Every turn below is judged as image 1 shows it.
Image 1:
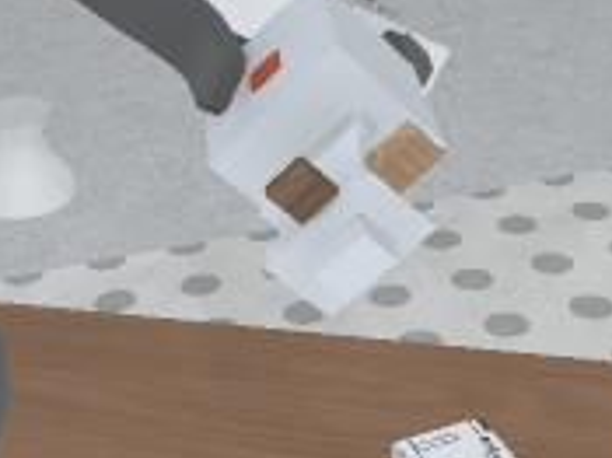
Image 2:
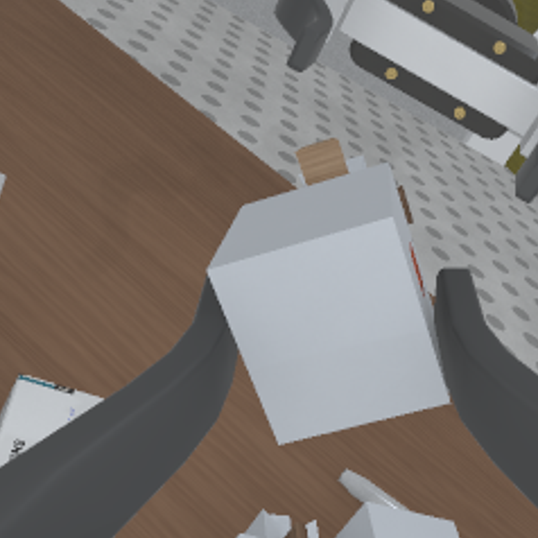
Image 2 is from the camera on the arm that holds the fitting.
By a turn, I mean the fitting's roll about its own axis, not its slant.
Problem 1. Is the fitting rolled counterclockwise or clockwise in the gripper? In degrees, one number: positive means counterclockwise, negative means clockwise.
-18
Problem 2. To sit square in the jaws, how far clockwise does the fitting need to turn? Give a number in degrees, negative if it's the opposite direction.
-18
